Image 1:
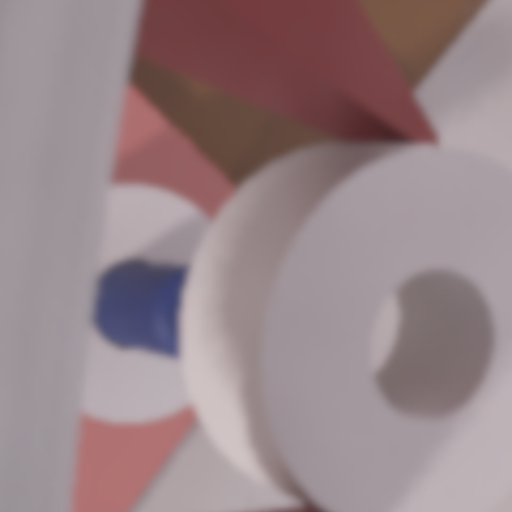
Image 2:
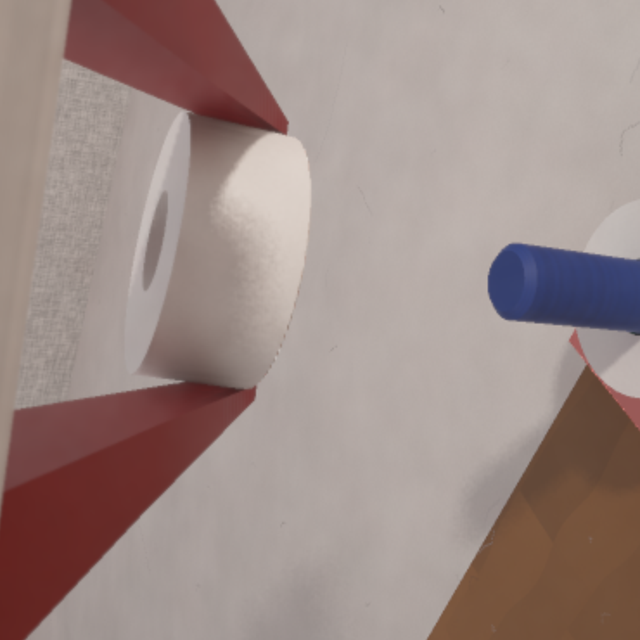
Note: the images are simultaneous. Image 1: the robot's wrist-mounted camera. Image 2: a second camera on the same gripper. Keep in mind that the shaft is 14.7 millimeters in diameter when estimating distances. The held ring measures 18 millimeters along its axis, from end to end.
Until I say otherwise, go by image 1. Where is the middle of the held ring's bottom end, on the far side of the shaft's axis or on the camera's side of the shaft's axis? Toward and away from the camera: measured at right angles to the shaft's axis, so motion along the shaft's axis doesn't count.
Camera's side
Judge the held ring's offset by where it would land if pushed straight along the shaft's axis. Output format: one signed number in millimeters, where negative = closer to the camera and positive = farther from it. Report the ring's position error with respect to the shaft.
-1.9
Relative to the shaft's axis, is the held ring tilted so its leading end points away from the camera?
No
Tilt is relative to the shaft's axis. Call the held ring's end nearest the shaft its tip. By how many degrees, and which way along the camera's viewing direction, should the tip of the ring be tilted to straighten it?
6.0° away from the camera
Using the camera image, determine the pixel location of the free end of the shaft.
x=203, y=314
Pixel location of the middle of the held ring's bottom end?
x=341, y=322
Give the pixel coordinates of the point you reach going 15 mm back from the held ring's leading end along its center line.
x=417, y=341
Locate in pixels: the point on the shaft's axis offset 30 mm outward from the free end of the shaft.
x=287, y=327
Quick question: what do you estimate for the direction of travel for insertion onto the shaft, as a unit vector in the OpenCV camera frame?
[-0.59, -0.01, 0.81]
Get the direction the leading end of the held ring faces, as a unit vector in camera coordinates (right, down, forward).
[-0.66, -0.10, 0.75]
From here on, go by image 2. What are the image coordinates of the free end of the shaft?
x=505, y=280
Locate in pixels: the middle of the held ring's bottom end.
x=266, y=261
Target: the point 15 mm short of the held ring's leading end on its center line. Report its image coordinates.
x=174, y=244
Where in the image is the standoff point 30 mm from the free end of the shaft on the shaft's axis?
x=364, y=263
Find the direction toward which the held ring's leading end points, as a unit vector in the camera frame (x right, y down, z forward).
[0.91, 0.20, 0.35]
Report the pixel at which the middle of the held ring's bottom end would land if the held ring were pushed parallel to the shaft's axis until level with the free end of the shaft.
x=510, y=289
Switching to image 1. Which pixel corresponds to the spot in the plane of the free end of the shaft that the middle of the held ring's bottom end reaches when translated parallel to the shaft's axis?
x=192, y=303
